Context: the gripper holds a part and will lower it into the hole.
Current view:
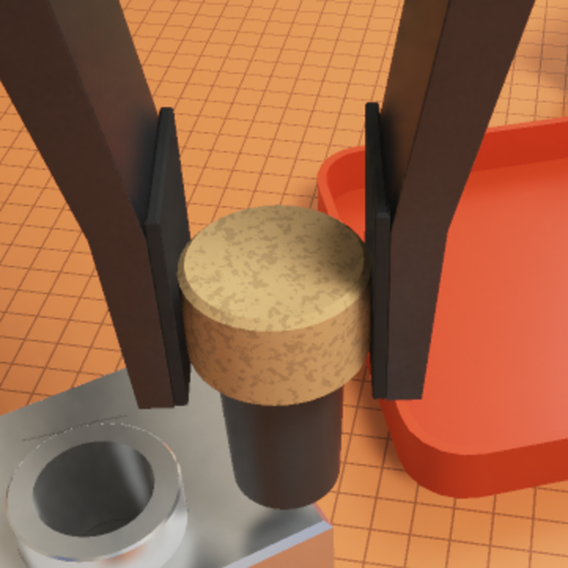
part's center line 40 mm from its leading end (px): (274, 269)
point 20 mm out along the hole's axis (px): (71, 399)
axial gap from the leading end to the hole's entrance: 2 mm
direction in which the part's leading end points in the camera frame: [0.00, 0.72, 0.69]
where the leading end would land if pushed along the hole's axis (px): (287, 474)
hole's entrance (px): (93, 487)
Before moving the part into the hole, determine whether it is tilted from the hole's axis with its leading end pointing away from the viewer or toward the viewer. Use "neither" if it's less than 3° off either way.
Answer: neither
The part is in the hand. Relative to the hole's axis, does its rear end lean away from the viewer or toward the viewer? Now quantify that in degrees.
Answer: away, 1°
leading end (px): (286, 467)
